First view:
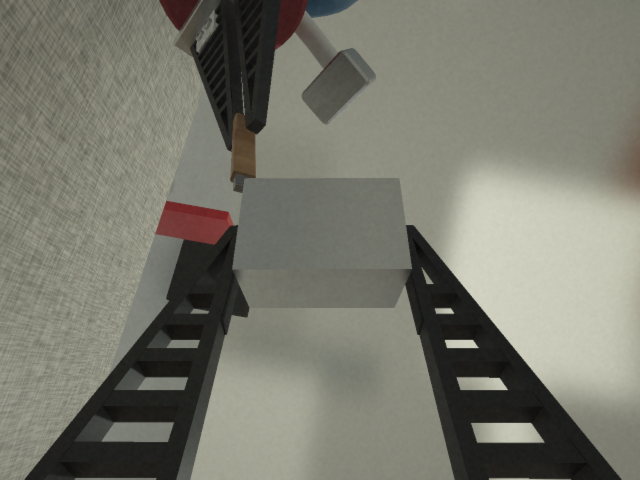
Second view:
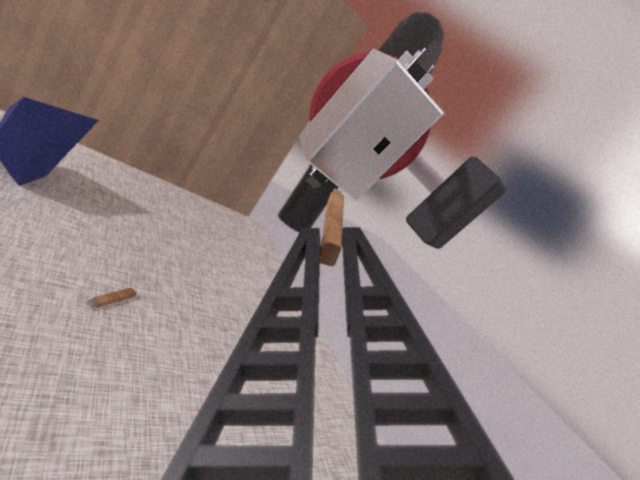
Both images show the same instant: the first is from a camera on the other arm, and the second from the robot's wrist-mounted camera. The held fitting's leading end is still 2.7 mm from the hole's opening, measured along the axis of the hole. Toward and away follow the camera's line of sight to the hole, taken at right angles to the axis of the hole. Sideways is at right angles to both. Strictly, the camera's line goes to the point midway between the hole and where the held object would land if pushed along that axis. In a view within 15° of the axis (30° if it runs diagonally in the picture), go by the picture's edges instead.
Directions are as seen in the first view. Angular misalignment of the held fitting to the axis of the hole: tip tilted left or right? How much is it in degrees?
right, 5.7 degrees
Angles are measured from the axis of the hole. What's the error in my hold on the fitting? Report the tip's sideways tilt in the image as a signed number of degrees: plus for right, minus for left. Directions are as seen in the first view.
5.7°
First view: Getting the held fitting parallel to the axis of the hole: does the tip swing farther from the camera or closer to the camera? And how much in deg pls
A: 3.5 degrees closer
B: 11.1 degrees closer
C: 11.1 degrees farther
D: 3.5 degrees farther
C
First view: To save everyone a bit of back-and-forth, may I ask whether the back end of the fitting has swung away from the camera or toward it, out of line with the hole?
Away
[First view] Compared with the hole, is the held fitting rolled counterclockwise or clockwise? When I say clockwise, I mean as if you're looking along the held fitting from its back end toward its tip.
counterclockwise
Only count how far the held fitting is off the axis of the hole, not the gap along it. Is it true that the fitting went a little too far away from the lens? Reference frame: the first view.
Yes
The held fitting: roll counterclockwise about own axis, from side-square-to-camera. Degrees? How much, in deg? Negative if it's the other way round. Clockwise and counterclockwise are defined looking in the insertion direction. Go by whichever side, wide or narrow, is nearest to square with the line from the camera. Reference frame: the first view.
15.4
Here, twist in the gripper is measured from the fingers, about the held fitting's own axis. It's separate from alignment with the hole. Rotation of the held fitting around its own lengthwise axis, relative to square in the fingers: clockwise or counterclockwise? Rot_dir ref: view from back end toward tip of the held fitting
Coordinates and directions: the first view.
clockwise
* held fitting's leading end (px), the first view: (242, 189)
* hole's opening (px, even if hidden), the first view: (320, 195)
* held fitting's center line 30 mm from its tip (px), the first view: (243, 133)
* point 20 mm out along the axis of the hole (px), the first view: (320, 146)
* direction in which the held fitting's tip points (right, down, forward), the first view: [0.12, 0.75, -0.66]
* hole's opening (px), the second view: (381, 145)
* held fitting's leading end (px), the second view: (335, 196)
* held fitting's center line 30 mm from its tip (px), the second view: (331, 239)
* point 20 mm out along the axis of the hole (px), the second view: (399, 167)
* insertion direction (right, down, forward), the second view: [-0.14, -0.54, 0.83]
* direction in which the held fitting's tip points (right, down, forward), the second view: [0.08, -0.52, 0.85]
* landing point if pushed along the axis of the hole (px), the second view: (334, 192)
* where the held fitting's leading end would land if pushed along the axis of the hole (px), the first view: (241, 196)
